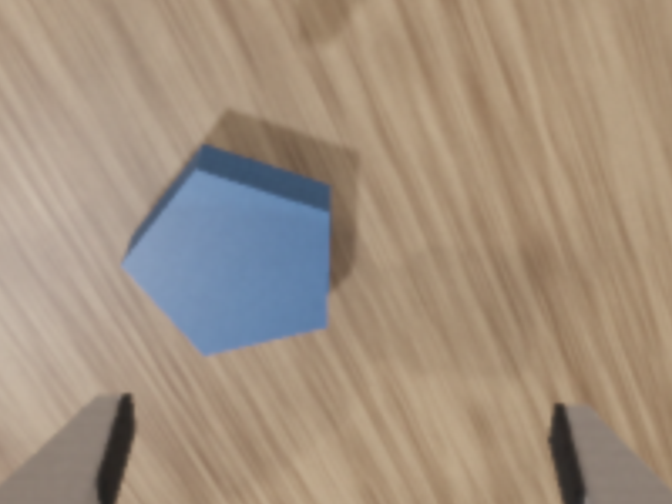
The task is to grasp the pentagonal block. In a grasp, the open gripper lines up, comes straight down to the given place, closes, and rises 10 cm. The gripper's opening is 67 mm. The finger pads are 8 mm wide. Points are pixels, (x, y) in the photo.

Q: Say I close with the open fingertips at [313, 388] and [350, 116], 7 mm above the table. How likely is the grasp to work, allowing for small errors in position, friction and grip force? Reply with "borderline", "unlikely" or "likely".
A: borderline
